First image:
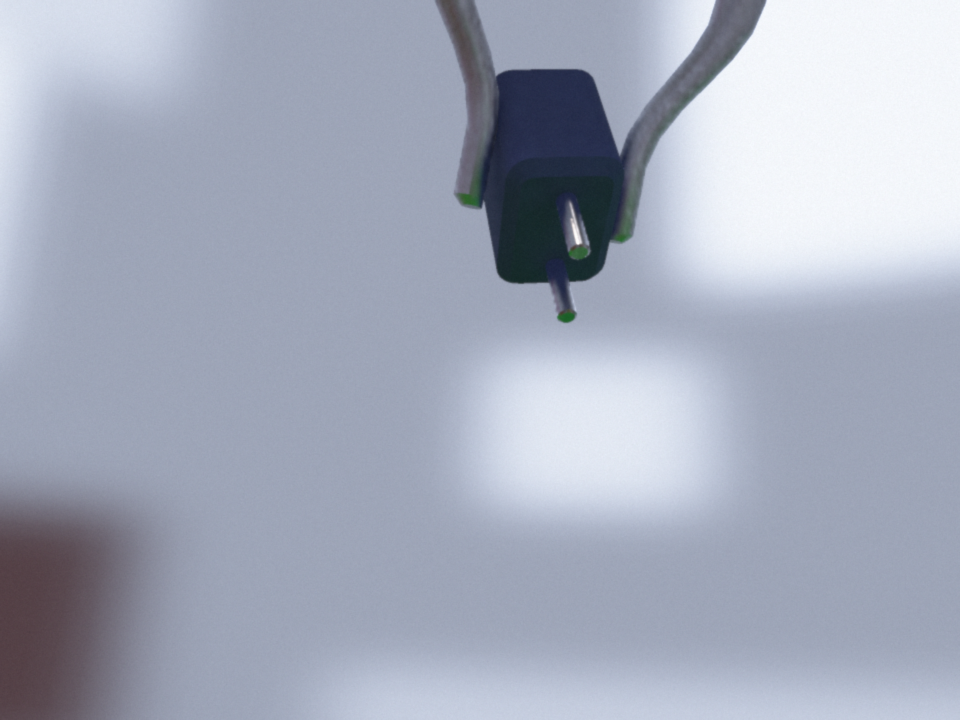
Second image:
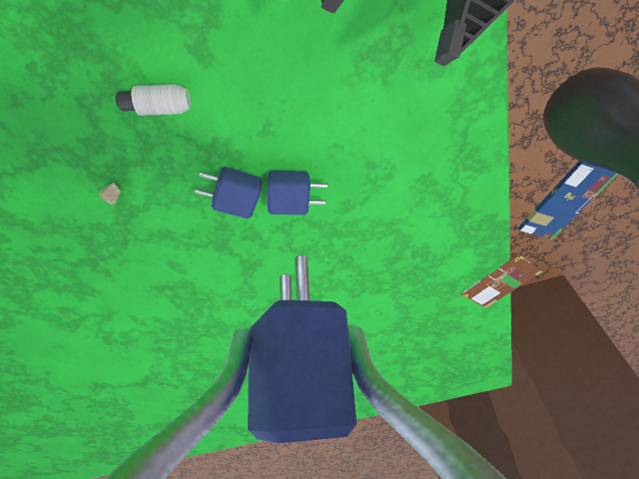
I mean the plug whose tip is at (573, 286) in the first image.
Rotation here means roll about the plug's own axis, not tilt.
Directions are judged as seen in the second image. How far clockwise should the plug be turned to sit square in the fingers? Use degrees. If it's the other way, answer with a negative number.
-18

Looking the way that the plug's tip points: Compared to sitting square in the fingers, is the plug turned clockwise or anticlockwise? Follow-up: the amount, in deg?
Clockwise, 18 degrees

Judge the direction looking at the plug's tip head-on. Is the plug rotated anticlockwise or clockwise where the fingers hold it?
Anticlockwise

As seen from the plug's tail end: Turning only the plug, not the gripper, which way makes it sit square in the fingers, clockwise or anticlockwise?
Anticlockwise
